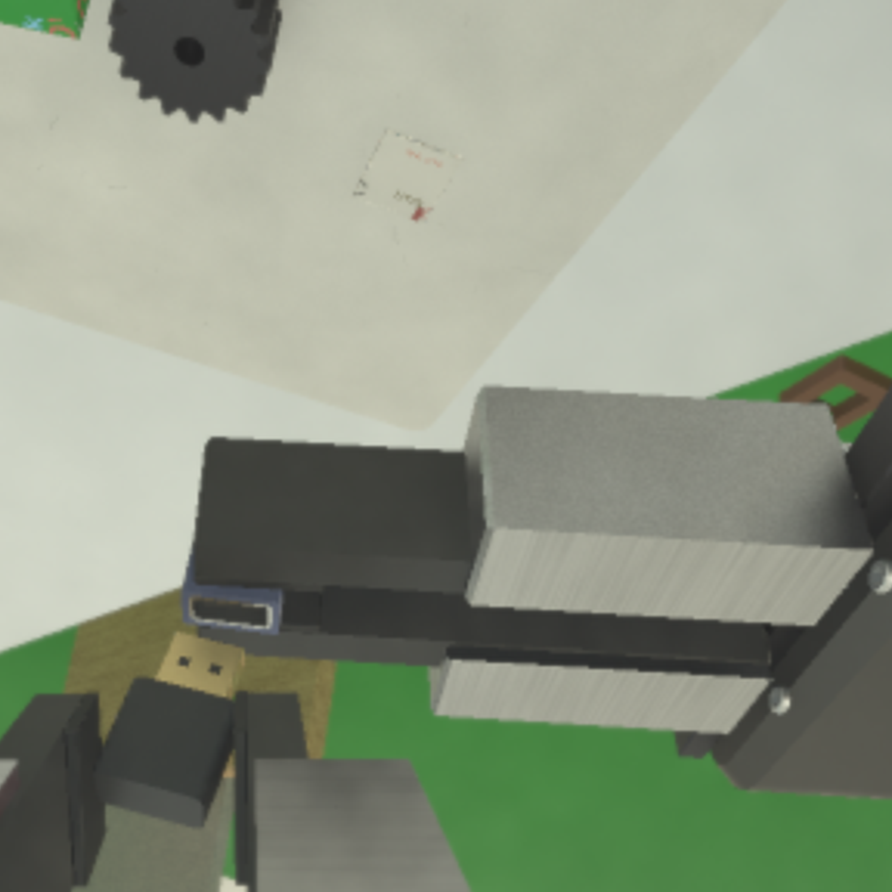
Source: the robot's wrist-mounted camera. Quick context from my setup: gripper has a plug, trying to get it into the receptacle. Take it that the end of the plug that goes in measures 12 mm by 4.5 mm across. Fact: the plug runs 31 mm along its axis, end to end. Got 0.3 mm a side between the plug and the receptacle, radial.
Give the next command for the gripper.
Tilt the plug's rear end 9 deg right, pivoting on its tip. Move the plug 2.0 mm right and 4.3 mm to the near side. Then push it straight in.
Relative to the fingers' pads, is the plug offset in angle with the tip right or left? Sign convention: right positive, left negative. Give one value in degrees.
+17
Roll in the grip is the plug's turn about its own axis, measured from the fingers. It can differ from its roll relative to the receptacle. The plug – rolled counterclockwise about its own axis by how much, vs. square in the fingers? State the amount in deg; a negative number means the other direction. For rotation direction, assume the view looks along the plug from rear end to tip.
-1
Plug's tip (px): (211, 647)
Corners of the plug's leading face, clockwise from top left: (176, 630), (245, 647), (245, 664), (177, 647)
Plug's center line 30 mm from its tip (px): (149, 795)
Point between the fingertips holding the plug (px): (169, 763)
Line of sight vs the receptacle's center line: 53 deg
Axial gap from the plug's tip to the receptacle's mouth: 4.7 mm
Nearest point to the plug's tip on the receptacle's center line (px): (225, 635)
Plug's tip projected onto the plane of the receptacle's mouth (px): (215, 625)
